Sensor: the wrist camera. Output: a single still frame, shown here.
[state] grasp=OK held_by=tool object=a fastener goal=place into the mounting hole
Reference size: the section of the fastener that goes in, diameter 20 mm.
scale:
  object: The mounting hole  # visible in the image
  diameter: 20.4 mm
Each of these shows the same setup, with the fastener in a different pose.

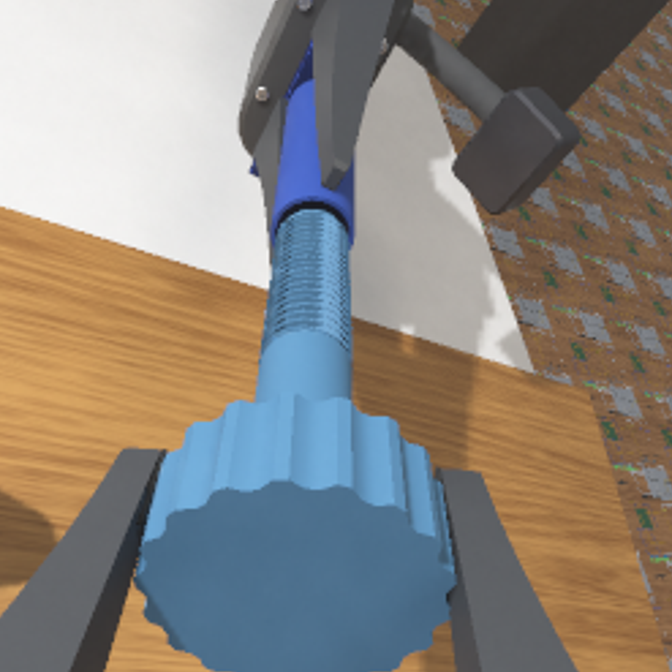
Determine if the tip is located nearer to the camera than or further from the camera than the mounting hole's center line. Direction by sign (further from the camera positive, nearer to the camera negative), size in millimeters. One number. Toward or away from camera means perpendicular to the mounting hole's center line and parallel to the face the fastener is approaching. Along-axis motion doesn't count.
0.0
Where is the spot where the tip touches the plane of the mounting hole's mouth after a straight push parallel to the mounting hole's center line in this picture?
x=312, y=235
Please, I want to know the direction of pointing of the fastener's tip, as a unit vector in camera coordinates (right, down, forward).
[0.06, -0.67, 0.74]
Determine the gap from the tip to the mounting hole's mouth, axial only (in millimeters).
3.9 mm

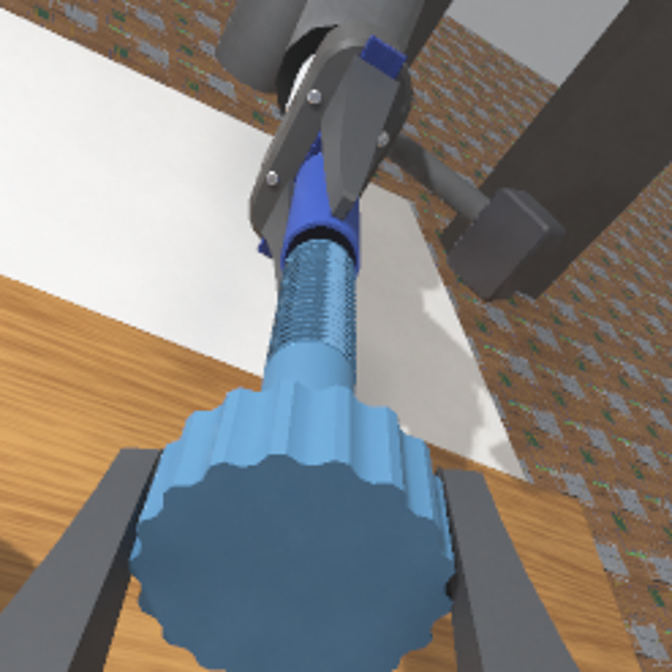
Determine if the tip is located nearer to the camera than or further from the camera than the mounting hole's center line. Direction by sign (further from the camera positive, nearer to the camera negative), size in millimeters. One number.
0.0
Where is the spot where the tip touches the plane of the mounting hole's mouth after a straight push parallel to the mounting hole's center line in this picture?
x=320, y=262
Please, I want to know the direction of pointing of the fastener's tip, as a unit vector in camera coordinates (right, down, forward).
[0.08, -0.60, 0.79]
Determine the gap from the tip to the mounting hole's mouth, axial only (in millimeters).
8.6 mm

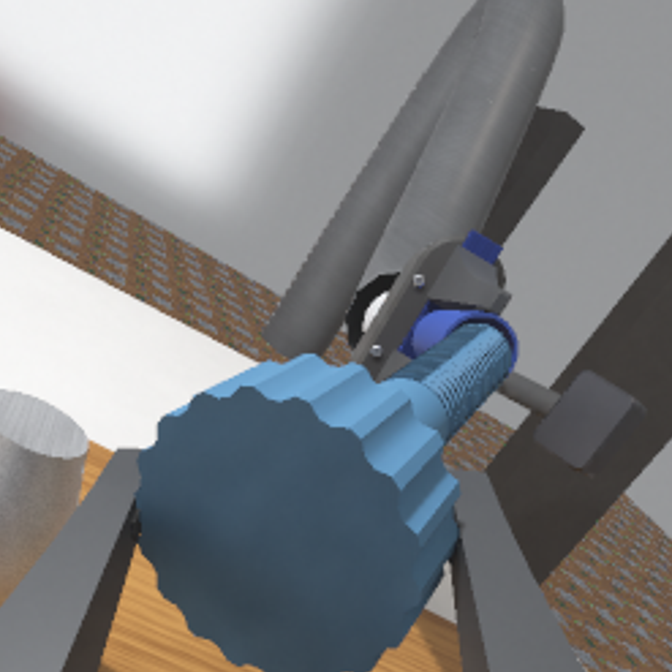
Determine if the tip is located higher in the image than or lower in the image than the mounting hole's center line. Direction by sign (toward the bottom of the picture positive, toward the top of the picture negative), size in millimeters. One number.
0.9
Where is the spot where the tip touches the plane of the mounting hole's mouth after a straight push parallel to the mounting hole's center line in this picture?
x=466, y=354
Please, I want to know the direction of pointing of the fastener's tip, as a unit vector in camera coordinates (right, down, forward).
[0.47, -0.36, 0.81]
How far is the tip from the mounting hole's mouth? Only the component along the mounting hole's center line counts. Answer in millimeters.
Unclear when looking along the axis: probably 12 to 36 mm. A look from the side would settle it.

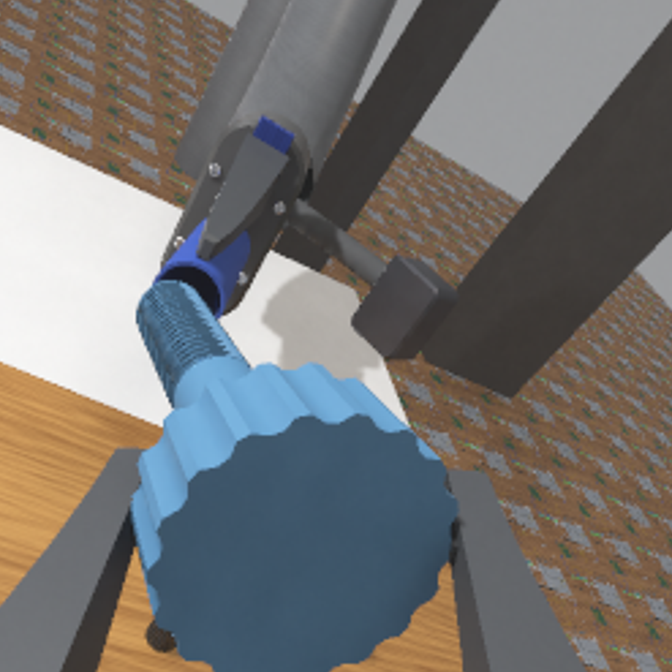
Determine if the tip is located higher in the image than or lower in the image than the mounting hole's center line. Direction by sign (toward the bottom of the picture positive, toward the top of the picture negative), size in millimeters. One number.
-1.8
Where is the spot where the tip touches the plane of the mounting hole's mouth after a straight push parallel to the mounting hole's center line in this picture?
x=184, y=293
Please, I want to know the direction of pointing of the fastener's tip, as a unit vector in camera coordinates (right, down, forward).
[-0.28, -0.49, 0.83]
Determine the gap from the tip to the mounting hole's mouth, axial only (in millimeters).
21.7 mm

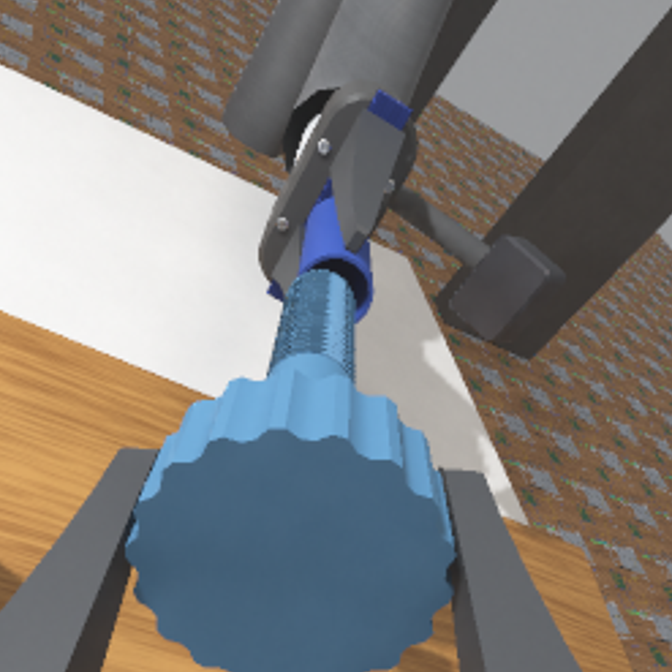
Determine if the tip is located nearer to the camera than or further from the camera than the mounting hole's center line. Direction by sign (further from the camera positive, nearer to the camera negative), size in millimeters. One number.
-0.2
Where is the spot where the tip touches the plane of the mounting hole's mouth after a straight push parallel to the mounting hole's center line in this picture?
x=320, y=292
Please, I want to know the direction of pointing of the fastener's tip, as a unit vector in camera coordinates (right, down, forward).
[0.09, -0.53, 0.84]
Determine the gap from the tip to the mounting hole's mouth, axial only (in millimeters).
9.9 mm
